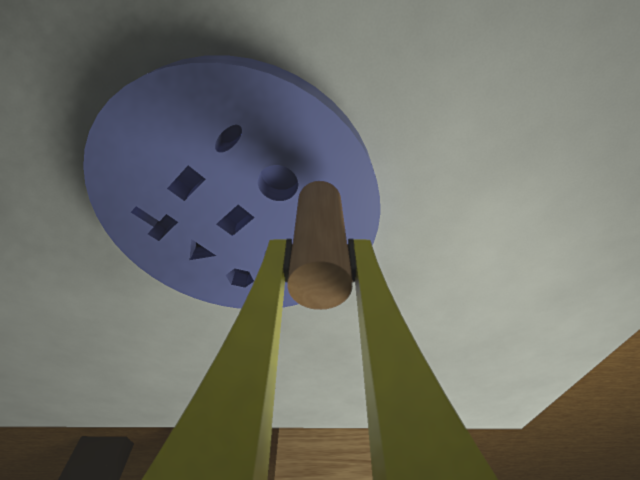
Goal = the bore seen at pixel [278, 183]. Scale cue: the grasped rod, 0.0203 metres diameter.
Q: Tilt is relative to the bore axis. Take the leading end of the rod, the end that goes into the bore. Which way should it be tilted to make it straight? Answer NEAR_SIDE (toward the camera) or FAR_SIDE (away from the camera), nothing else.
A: NEAR_SIDE

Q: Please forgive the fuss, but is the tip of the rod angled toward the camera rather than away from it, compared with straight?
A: No

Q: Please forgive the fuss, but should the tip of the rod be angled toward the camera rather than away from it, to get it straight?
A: Yes

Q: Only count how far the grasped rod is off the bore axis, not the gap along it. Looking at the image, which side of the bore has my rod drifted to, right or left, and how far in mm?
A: Right, 21.1 mm
